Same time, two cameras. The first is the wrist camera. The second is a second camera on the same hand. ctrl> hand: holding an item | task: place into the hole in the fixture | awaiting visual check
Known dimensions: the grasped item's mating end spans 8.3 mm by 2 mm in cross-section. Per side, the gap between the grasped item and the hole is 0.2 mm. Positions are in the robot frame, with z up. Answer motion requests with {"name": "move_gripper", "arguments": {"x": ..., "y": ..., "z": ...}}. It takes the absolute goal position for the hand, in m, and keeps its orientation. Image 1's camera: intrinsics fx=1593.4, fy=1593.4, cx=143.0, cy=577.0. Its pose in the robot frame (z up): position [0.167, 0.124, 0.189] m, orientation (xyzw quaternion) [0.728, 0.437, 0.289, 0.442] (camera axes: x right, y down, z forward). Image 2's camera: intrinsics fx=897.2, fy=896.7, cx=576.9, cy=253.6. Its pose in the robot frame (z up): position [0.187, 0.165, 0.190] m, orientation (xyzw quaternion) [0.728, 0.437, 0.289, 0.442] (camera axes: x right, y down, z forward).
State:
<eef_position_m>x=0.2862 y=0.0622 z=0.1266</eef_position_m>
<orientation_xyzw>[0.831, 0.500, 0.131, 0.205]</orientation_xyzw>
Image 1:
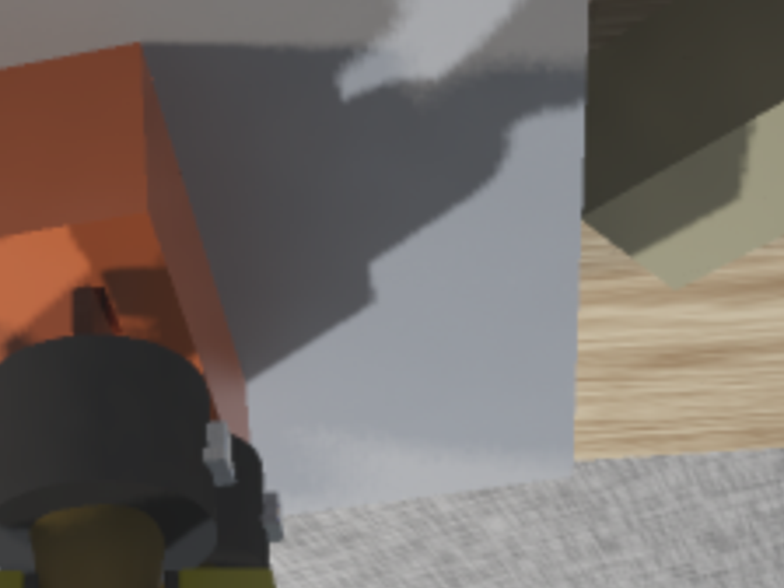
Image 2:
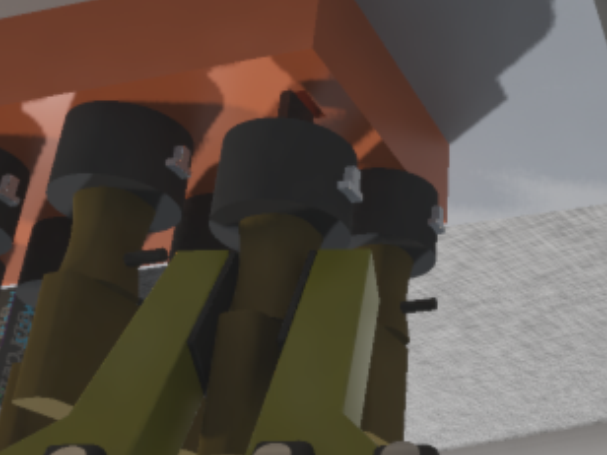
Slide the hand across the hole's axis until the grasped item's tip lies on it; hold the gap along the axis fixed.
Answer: {"name": "move_gripper", "arguments": {"x": 0.2898, "y": 0.0616, "z": 0.1266}}
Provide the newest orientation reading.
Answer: [0.831, 0.500, 0.131, 0.205]
